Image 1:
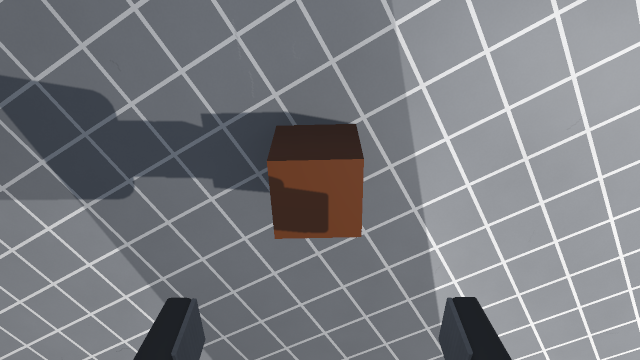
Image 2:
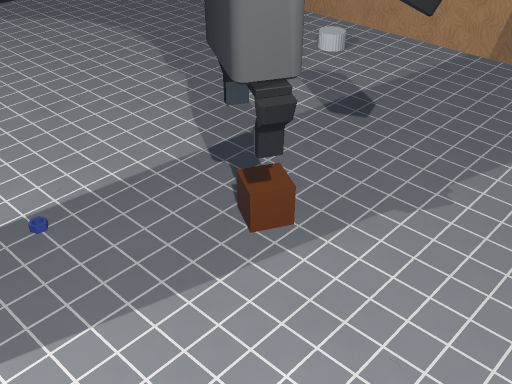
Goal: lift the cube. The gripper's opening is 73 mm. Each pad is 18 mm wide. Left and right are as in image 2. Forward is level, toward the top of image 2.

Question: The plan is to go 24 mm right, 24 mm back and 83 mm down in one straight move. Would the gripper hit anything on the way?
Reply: Yes
